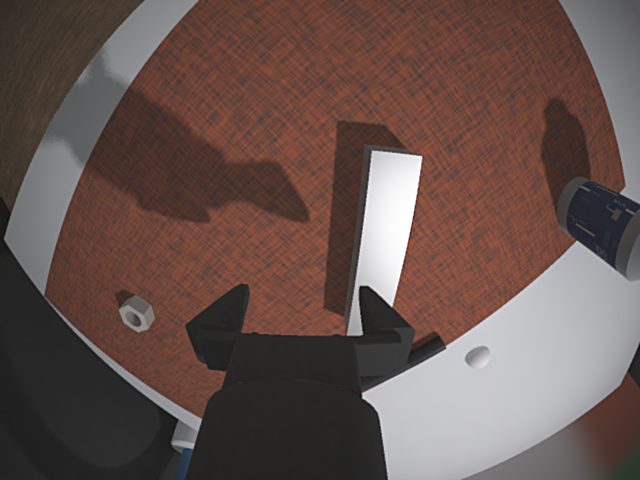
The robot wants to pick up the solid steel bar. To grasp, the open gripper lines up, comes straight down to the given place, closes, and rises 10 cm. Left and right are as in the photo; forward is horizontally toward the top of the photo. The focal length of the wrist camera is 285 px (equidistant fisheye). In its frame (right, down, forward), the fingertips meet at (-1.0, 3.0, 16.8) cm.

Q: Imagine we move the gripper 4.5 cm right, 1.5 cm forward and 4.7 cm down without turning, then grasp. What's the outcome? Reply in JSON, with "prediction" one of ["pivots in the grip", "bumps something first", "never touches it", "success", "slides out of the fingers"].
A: {"prediction": "success"}

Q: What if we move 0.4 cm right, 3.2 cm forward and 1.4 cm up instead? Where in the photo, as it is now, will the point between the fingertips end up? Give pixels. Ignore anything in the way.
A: (308, 254)

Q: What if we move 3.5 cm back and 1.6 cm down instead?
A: (306, 317)

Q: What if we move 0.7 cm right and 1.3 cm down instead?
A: (316, 278)

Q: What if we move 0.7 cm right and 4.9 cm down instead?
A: (316, 252)
